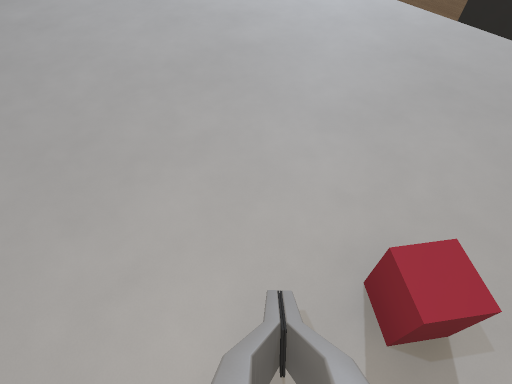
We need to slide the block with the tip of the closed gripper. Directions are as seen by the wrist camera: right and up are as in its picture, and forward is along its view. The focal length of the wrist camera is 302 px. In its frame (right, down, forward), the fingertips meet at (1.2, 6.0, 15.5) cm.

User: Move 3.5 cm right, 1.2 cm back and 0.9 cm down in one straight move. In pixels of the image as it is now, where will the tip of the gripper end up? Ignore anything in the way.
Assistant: (356, 338)

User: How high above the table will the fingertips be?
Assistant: 1.9 cm

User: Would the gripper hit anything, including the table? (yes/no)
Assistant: no

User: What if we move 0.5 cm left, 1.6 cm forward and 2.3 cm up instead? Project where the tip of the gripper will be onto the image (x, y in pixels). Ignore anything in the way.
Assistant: (268, 257)

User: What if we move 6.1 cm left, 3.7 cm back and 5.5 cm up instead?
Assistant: (128, 205)
